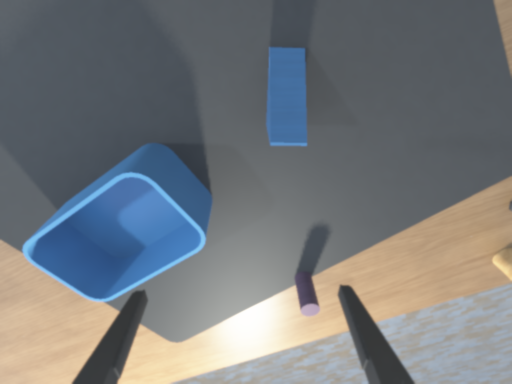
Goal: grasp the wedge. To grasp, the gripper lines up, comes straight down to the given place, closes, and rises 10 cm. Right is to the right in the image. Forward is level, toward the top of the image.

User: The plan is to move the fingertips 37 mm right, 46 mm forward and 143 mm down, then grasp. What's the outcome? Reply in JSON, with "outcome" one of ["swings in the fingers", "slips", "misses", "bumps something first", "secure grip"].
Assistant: {"outcome": "secure grip"}
